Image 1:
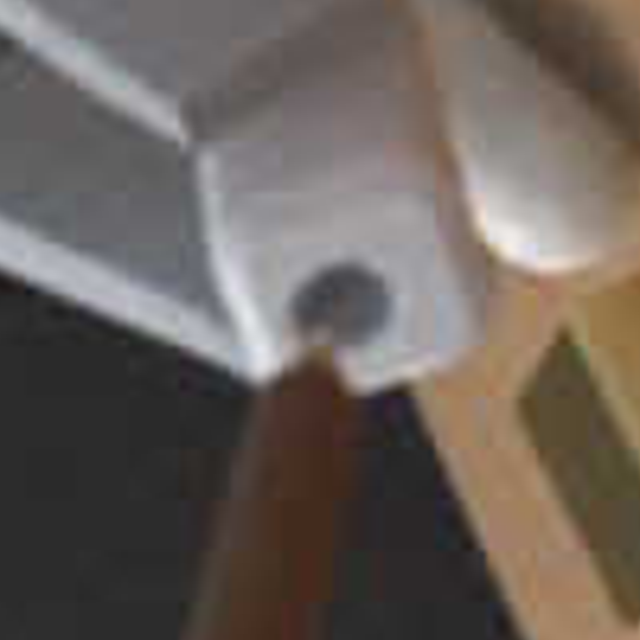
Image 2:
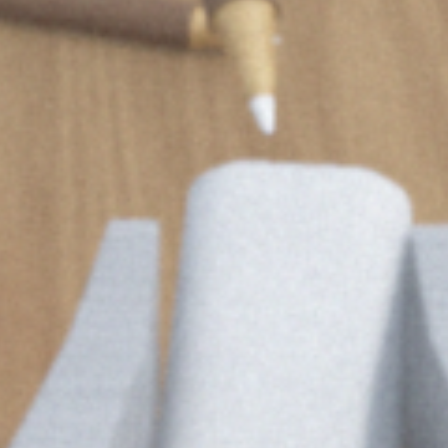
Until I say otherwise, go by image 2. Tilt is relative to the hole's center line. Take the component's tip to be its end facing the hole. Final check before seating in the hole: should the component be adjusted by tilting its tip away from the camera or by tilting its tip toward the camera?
It should be adjusted by tilting its tip 7° toward the camera.

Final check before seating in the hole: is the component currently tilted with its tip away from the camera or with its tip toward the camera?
It is tilted with its tip 7° away from the camera.

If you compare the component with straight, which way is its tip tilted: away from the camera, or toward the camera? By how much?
Away from the camera, 7 degrees

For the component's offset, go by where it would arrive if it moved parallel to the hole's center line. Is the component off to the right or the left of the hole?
It's off to the left.

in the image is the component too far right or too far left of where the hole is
too far left

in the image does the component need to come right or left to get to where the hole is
right

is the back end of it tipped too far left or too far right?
left

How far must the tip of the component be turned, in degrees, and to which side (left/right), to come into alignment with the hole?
16 degrees, left

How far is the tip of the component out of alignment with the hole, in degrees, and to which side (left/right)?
16 degrees, right

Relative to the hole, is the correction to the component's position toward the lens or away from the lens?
Away from the lens
